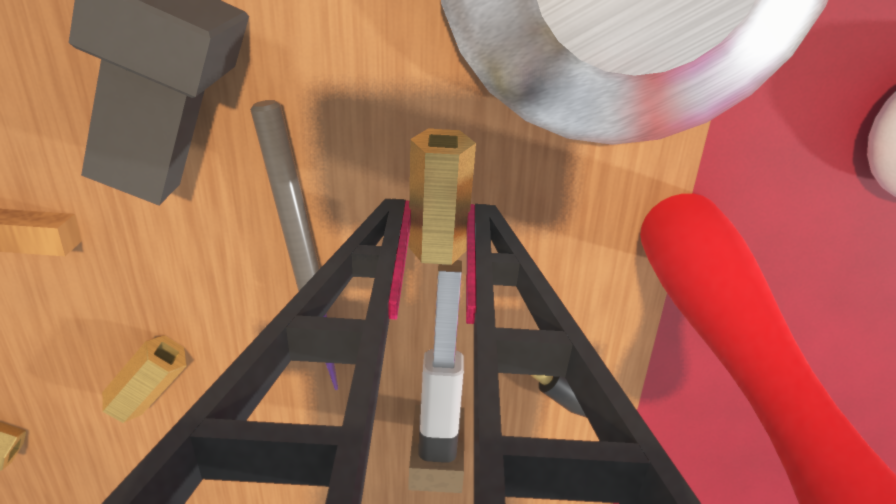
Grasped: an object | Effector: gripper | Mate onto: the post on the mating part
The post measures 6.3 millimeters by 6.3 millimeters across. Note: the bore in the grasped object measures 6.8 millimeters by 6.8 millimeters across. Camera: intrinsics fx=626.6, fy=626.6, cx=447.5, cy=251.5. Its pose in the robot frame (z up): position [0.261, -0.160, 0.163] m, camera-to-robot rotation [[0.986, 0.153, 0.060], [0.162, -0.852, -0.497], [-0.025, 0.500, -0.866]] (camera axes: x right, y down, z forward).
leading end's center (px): [437, 249]
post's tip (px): [450, 265]
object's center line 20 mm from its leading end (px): [441, 180]
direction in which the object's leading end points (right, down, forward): [-0.05, 0.82, 0.57]
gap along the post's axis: 7 mm
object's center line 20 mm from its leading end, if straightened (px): [441, 177]
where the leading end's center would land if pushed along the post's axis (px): [436, 274]
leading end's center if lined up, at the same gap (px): [451, 241]

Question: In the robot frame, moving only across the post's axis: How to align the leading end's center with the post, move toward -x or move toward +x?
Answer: +x

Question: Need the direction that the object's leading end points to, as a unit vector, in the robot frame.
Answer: [0.11, -0.99, -0.09]

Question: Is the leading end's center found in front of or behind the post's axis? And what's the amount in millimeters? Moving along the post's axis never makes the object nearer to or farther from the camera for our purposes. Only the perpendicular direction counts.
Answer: in front, 5 mm

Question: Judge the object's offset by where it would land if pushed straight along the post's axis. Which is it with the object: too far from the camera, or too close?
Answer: Too close to the camera, 5 mm.

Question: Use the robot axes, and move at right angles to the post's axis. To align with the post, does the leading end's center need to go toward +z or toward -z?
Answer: -z

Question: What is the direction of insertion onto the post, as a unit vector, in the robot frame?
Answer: [0.11, -0.99, 0.00]

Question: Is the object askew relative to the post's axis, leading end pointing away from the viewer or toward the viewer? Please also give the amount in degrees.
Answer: away, 5.0 degrees

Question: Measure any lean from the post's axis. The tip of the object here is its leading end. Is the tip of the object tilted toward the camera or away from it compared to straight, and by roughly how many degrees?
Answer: Away from the camera, 5.0°
